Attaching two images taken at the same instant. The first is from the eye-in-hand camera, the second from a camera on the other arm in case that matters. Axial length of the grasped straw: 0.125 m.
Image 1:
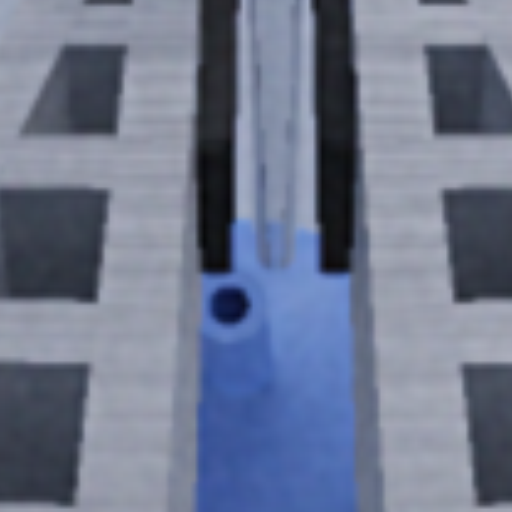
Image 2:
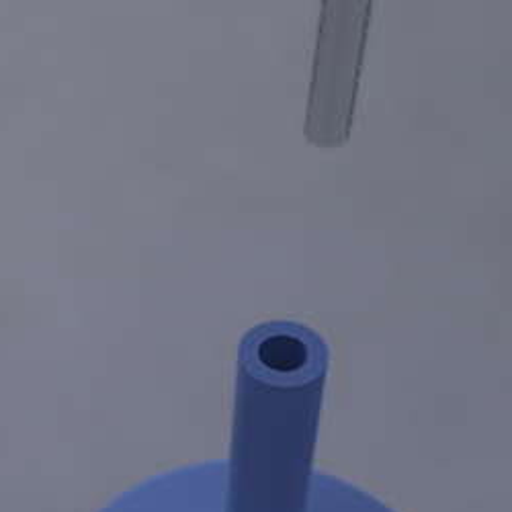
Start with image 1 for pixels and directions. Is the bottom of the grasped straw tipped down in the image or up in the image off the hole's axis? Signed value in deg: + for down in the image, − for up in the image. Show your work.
Bottom at (275, 251)
50 mm back along its center line: (275, 94)
If it were straight, that would be at (259, 86)
The difference has a component of 8.6 px down in the image
At about 10.95 px/mm, that's 8.6 / 10.95 = 0.8 mm
Its rear end leans asin(0.8 / 50) = 1° that way, so its bottom points up in the image
=> -1
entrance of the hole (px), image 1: (229, 305)
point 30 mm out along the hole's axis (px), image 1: (215, 233)
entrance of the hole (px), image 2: (283, 353)
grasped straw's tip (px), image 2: (326, 132)
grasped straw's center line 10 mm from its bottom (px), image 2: (341, 38)
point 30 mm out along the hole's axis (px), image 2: (311, 112)
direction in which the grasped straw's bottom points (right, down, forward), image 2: [-0.06, 0.60, 0.80]
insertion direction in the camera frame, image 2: [-0.03, 0.58, 0.81]
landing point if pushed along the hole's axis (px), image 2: (303, 312)
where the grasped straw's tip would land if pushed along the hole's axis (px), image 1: (280, 306)
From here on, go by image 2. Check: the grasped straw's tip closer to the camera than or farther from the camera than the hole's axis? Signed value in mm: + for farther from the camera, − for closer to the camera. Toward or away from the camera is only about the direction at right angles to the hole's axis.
6.1
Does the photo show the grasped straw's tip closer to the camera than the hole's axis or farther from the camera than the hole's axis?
farther
